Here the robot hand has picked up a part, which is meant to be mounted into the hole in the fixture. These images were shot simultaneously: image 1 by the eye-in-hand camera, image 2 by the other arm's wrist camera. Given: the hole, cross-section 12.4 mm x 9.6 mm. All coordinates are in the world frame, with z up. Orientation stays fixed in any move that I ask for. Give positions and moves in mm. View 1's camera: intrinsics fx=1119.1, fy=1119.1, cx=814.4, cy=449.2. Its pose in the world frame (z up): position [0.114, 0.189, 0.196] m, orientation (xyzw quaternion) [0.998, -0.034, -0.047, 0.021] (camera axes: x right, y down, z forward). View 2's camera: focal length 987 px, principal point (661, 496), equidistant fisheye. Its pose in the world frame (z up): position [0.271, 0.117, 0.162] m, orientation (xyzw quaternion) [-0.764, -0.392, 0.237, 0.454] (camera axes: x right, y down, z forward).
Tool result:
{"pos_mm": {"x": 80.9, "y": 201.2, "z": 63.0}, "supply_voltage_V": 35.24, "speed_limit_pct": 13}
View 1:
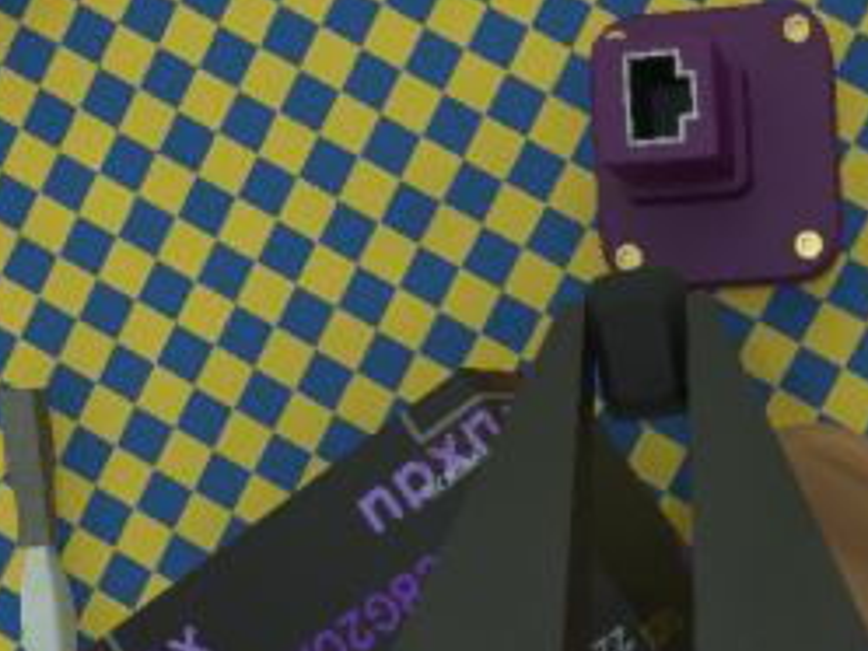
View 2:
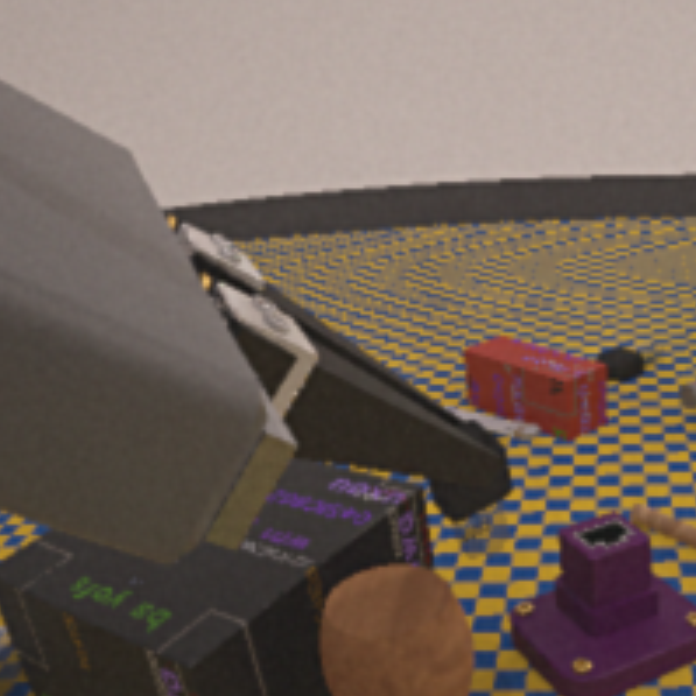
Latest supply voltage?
35.24 V

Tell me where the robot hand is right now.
{"x": 80.9, "y": 201.2, "z": 63.0}
